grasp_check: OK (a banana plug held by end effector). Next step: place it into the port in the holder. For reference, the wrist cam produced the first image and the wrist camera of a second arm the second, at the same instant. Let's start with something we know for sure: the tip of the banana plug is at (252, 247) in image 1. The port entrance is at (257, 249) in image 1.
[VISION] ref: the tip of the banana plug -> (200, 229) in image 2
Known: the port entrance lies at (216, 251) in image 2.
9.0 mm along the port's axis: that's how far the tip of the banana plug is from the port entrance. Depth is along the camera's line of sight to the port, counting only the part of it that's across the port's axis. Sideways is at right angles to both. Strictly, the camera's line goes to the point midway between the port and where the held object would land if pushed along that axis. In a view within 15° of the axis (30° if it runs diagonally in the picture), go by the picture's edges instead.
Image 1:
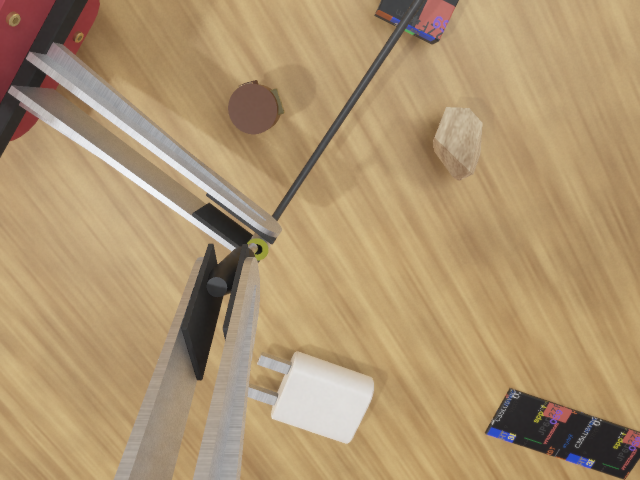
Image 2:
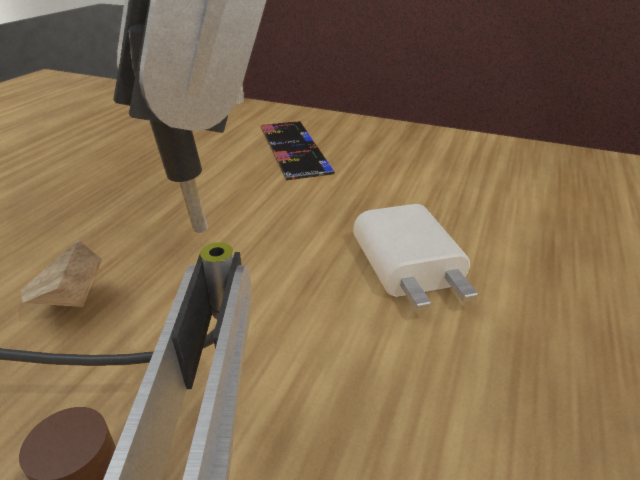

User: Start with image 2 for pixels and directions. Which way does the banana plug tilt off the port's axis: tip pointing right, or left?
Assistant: Right
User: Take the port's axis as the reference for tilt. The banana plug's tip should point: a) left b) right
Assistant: a
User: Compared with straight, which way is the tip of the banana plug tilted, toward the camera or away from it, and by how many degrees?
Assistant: Away from the camera, 3°
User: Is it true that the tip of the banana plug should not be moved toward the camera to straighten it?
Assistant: No
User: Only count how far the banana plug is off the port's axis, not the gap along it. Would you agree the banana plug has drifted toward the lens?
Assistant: Yes
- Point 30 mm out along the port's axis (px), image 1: (243, 276)
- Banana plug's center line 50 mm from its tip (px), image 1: (218, 285)
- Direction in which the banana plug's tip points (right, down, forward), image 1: [0.05, -0.19, 0.98]
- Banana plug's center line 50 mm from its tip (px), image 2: (145, 36)
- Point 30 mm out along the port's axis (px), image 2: (201, 154)
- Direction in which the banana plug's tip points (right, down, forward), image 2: [0.06, 0.77, 0.64]
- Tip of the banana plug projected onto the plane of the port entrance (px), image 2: (205, 256)
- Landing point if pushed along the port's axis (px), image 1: (256, 240)
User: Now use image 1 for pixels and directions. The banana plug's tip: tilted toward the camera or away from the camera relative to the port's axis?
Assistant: Away
